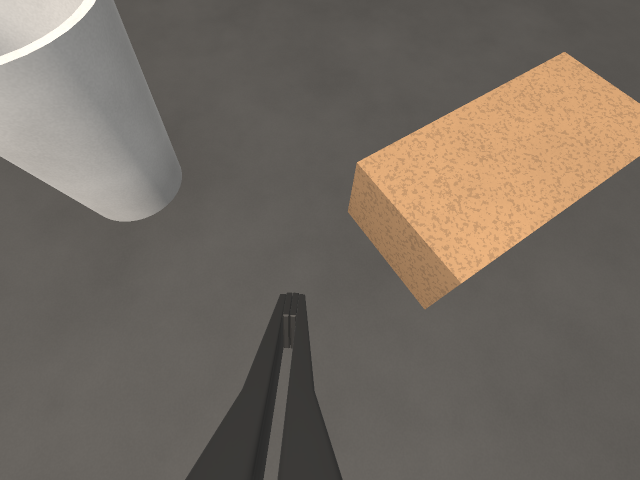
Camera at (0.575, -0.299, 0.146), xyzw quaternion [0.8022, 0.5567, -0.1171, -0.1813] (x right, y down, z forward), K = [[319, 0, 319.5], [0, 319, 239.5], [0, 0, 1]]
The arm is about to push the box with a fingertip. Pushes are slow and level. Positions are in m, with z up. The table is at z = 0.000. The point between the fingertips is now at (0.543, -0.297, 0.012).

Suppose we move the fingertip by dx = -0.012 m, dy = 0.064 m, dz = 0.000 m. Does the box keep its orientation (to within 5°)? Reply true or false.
true
